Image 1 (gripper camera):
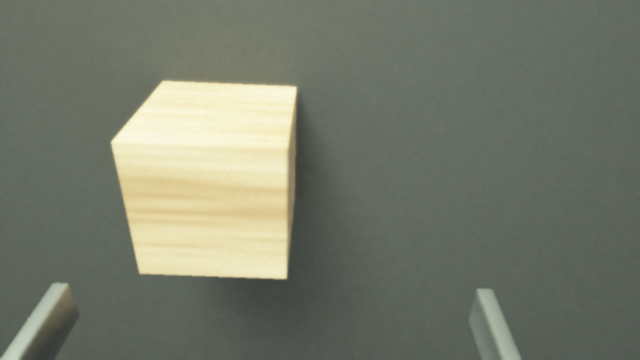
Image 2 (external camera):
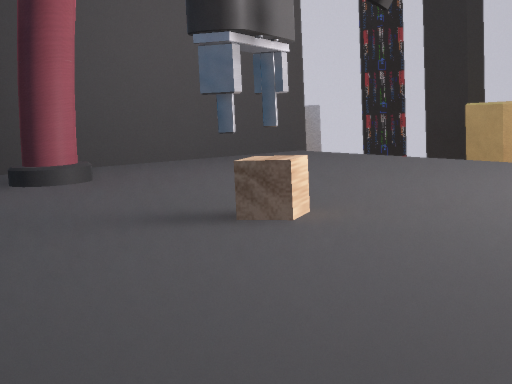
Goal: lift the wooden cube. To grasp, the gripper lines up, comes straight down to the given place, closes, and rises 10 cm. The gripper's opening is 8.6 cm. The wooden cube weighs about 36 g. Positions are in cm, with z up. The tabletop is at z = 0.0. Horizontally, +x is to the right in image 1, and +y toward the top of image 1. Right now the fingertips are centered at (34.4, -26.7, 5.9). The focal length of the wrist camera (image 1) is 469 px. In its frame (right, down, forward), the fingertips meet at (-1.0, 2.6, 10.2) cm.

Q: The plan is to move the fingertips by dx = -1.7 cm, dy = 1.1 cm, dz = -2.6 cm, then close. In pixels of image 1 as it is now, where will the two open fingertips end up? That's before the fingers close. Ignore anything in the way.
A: (41, 189) and (382, 194)

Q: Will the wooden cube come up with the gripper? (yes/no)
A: yes

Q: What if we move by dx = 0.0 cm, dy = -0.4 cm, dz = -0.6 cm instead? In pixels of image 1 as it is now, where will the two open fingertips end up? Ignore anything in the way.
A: (94, 290) and (461, 295)

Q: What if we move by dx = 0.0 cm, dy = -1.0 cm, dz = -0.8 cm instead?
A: (102, 300) and (455, 305)
